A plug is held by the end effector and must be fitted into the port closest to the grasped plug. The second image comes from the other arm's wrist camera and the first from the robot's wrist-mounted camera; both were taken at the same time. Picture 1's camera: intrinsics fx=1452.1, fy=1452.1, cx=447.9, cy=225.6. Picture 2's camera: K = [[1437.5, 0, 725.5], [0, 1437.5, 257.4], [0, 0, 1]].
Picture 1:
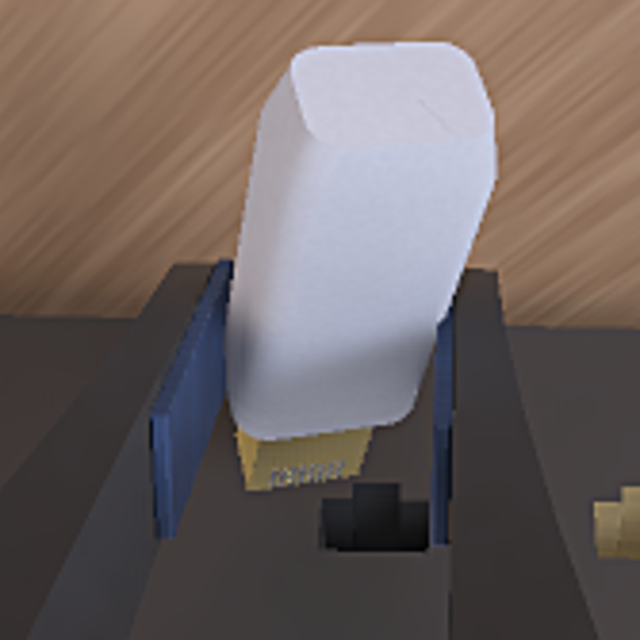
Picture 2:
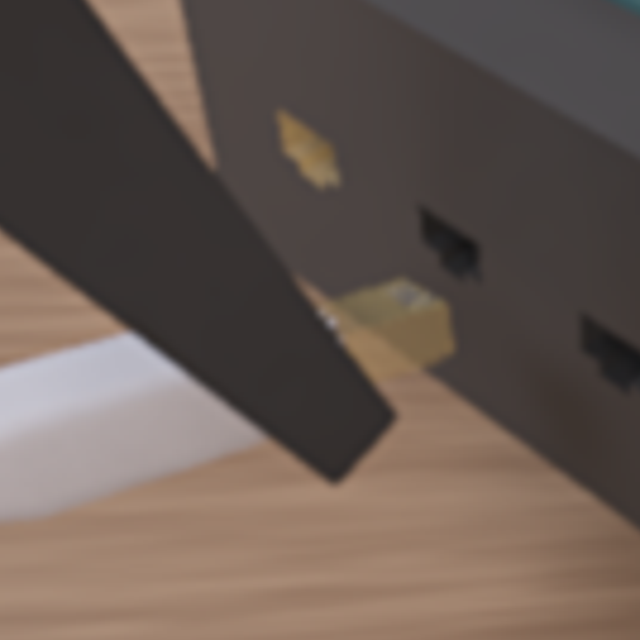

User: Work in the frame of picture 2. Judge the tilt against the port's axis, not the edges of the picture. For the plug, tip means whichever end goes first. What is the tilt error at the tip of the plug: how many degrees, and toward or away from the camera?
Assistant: 2° toward the camera
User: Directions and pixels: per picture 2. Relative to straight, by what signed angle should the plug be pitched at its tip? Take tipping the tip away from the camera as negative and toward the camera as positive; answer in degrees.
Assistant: -2°
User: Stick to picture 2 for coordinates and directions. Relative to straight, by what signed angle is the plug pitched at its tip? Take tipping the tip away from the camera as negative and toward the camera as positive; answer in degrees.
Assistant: +2°
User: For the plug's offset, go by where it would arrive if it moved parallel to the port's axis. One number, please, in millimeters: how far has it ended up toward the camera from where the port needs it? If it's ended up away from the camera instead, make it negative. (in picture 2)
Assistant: +4.7 mm
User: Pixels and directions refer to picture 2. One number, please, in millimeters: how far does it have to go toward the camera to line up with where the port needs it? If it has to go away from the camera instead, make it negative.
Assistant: -4.7 mm
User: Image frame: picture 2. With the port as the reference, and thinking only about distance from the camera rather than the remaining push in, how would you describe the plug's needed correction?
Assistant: Further from the camera
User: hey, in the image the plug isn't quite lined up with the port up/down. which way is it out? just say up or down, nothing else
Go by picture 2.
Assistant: down
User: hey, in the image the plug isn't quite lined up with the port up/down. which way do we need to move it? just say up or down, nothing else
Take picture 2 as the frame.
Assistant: up
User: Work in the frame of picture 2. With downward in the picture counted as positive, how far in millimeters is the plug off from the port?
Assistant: +6.5 mm
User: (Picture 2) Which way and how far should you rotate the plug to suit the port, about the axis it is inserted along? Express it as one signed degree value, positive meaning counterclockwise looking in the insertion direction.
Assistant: -18°
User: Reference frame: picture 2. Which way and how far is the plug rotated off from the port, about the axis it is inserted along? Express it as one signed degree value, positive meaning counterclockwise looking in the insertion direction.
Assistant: +18°
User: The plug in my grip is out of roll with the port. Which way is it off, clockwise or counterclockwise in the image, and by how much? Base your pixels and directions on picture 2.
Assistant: Counterclockwise, by 18°.
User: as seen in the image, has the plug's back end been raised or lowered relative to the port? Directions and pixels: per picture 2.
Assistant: it's been raised.
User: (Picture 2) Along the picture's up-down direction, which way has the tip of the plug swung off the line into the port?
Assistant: Downward
